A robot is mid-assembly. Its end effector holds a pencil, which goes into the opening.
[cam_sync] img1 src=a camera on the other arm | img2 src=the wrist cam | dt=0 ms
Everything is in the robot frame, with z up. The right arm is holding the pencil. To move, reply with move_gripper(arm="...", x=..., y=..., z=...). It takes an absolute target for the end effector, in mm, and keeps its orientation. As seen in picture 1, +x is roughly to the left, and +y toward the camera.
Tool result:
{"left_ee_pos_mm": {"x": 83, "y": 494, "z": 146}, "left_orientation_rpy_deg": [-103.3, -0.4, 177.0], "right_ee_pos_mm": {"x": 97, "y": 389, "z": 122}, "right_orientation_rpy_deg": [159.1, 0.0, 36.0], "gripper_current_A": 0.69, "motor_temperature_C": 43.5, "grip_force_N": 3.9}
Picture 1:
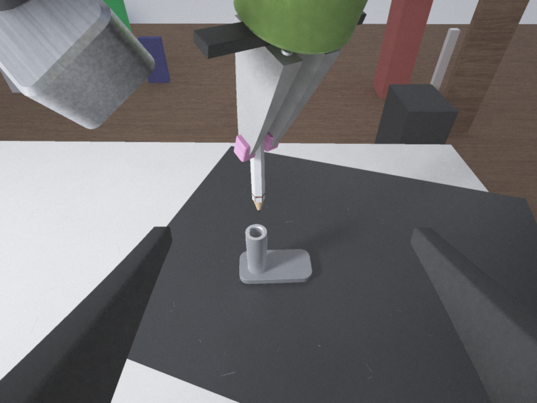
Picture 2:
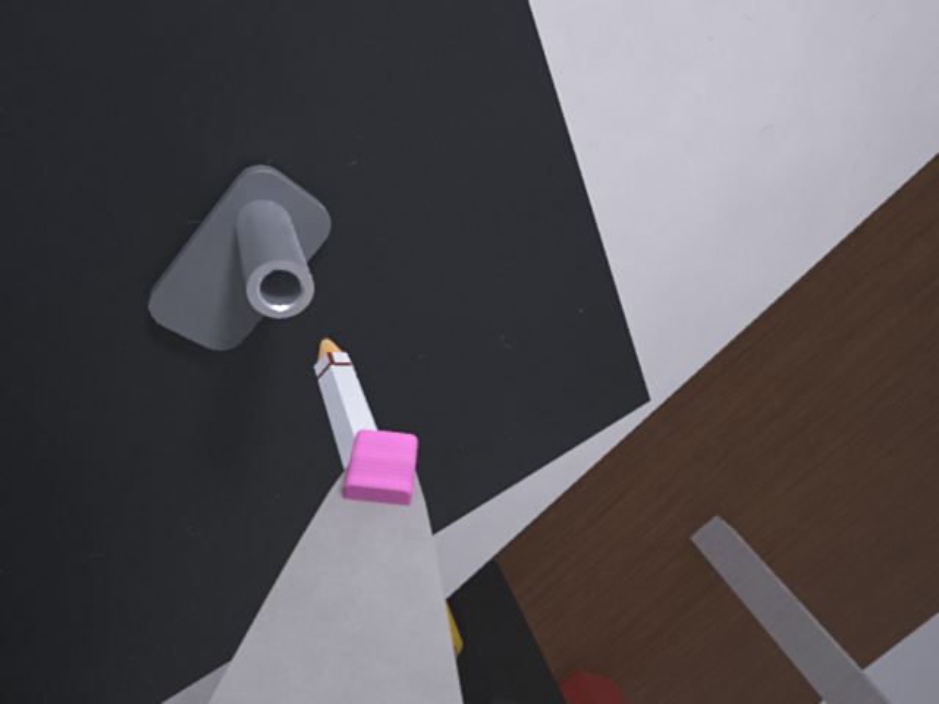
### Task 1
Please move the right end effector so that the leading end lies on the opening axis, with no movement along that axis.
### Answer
move_gripper(arm="right", x=100, y=404, z=122)

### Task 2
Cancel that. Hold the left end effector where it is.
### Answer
move_gripper(arm="left", x=83, y=494, z=146)
